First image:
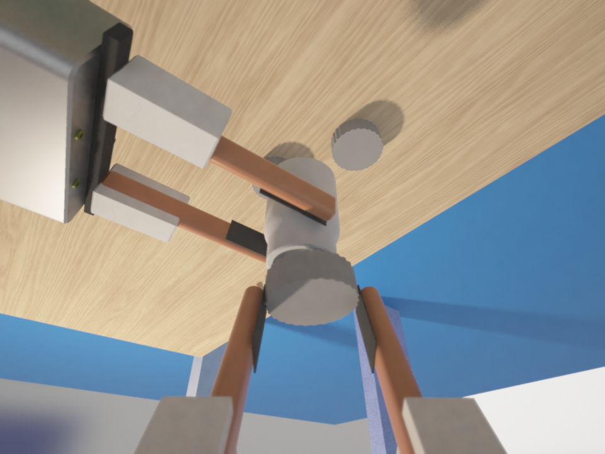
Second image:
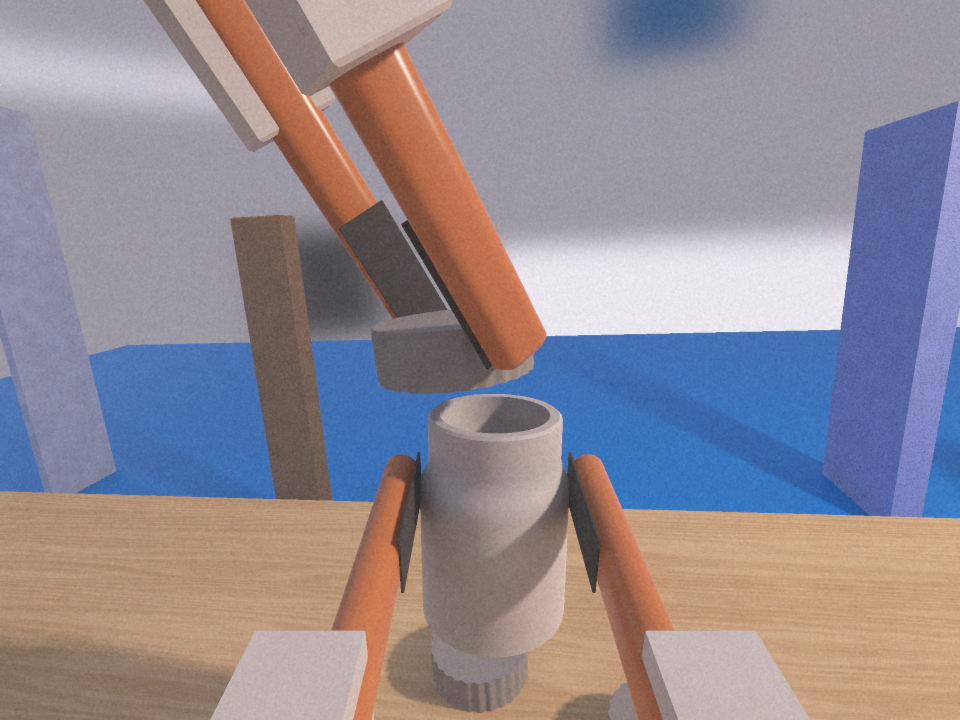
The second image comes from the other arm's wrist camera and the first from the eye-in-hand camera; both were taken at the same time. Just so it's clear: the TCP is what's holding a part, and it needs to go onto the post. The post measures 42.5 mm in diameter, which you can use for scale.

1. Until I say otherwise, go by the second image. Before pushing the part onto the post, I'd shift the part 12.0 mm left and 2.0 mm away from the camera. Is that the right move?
No. That move goes the wrong way. Tilt the part's back end 6 deg right, pivoting on its leading end. Shift the part 12.0 mm right and 2.0 mm away from the camera. Then guide it straight on.

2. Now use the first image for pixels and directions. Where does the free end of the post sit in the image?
(301,265)

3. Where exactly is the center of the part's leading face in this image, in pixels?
(309,277)

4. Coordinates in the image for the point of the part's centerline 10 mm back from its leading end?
(311,293)

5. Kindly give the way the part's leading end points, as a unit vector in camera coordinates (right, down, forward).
[-0.06, -0.74, 0.67]

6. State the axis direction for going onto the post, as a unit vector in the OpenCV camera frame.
[0.00, -0.79, 0.62]

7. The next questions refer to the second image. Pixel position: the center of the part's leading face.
(456,370)

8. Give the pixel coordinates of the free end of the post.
(494,412)

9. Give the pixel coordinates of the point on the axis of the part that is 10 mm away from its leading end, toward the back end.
(452,338)

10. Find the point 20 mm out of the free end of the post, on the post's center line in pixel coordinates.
(495,351)

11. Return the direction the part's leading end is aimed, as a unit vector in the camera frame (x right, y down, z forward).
[0.10, 0.97, 0.22]

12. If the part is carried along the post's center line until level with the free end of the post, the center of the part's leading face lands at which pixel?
(456,415)

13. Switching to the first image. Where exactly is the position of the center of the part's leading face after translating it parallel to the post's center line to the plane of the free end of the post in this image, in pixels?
(309,254)
